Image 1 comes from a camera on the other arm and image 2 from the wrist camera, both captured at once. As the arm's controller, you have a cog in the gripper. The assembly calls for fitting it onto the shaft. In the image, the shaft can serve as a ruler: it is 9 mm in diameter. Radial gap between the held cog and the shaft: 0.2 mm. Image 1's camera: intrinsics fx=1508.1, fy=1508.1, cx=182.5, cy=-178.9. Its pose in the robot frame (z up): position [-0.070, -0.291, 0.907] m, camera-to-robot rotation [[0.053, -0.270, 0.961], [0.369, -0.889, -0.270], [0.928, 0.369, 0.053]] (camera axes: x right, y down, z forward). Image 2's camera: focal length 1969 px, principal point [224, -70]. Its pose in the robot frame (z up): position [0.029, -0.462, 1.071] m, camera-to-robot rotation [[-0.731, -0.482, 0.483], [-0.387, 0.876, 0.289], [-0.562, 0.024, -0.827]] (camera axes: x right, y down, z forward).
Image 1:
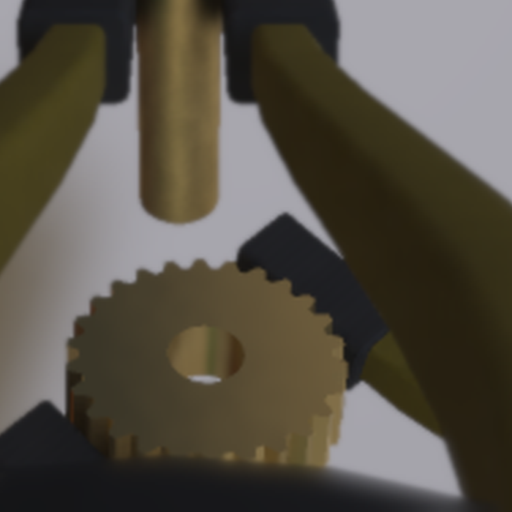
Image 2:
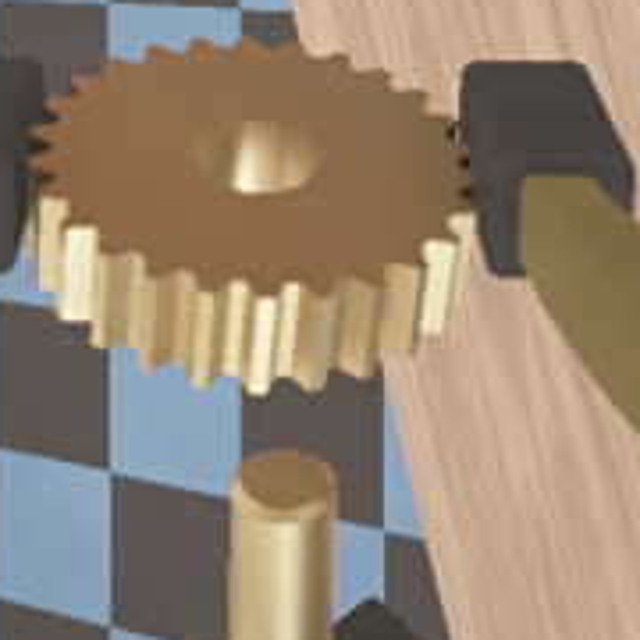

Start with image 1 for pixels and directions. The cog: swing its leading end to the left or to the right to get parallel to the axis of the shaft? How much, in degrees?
2° left

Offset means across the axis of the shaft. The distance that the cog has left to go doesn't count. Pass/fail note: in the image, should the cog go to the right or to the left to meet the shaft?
To the left

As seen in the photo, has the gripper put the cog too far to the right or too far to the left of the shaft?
It has put it too far to the right.

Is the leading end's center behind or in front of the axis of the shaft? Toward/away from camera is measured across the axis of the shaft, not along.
behind

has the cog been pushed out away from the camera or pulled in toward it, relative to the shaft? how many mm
pushed out away from the camera, 1.3 mm

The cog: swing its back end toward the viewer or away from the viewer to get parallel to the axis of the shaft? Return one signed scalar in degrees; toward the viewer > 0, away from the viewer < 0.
-4

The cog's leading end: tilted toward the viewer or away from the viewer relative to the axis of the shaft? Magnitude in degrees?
4° away
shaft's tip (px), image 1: [179, 201]
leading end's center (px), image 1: [206, 353]
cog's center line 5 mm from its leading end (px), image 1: [204, 384]
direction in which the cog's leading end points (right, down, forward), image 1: [0.03, -0.91, -0.41]
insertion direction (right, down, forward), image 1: [0.00, -0.88, -0.47]
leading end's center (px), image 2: [247, 241]
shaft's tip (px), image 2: [283, 478]
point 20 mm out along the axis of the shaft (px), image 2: [287, 286]
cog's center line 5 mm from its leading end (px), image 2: [252, 189]
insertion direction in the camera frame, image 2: [0.00, 0.89, 0.45]
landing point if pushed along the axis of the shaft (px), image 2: [245, 490]
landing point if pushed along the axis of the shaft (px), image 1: [207, 194]

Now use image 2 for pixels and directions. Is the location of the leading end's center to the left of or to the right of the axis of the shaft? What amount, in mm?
3.2 mm left

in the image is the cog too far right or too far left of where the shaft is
too far left
